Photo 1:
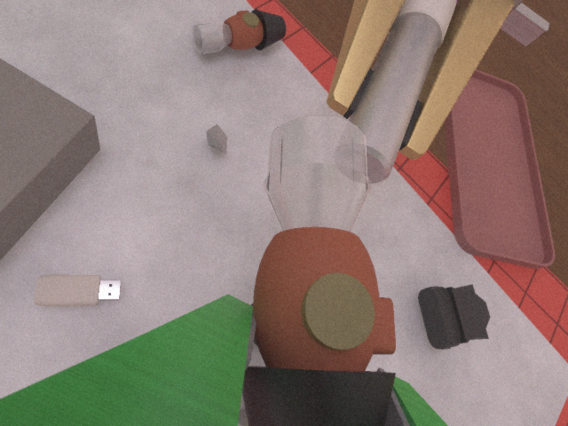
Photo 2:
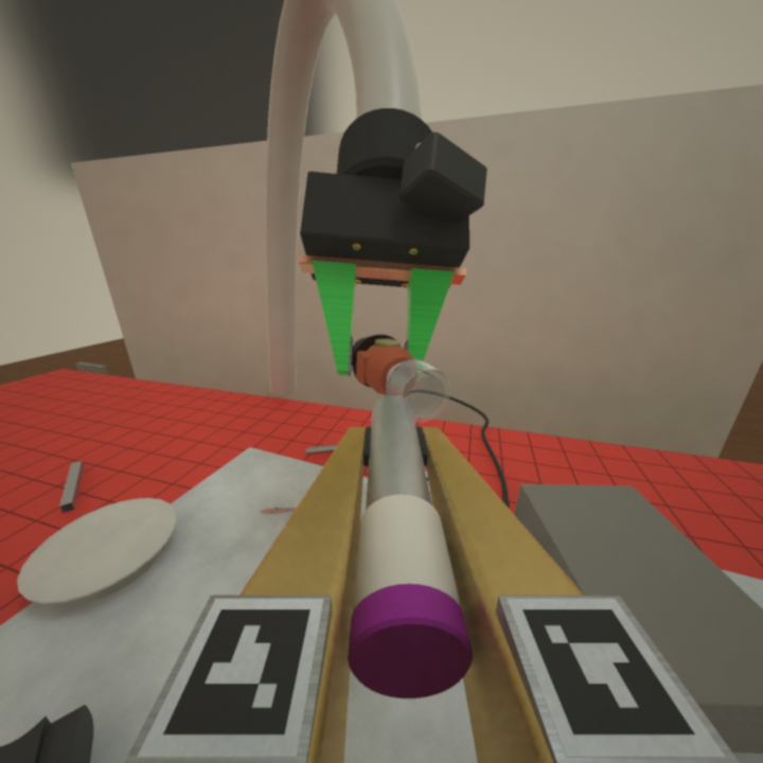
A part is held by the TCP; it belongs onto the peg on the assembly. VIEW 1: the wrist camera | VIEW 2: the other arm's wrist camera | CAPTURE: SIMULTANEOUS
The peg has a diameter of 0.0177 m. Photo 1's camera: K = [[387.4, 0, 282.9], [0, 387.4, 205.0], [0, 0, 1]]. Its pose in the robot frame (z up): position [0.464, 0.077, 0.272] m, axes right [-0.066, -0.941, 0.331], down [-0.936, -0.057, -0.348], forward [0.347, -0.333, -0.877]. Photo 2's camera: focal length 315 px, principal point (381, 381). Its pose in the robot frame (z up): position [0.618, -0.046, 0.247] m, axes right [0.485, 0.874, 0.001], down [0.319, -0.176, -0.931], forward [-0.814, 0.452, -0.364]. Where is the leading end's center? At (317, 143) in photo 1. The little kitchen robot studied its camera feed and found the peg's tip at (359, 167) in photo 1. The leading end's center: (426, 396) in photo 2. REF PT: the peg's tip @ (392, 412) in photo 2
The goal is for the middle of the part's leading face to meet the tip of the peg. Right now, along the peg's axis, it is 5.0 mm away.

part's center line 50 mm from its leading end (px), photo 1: (315, 338)
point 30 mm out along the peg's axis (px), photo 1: (322, 254)
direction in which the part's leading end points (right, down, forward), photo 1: [0.04, -0.93, 0.38]
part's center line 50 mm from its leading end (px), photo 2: (382, 364)
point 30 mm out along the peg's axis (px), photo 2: (390, 387)
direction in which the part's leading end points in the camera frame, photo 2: [0.39, 0.33, -0.86]
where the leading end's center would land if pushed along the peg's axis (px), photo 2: (427, 401)
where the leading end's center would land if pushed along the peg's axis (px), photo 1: (323, 129)

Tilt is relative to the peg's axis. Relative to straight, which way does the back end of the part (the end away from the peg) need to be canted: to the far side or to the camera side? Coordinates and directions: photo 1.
Camera side

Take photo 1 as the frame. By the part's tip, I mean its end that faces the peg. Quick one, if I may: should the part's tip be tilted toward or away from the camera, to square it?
Away

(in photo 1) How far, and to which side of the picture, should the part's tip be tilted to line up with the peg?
22° to the right

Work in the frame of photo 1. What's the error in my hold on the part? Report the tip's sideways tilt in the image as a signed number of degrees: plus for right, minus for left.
-22°

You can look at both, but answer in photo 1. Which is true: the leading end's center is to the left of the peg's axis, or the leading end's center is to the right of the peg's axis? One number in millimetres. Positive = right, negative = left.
-13.7

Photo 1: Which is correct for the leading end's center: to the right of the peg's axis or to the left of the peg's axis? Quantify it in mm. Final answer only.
left, 13.7 mm

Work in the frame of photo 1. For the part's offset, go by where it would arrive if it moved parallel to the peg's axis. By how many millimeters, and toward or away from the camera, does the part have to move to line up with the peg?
9.0 mm away from the camera.

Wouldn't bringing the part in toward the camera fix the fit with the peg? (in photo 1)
No
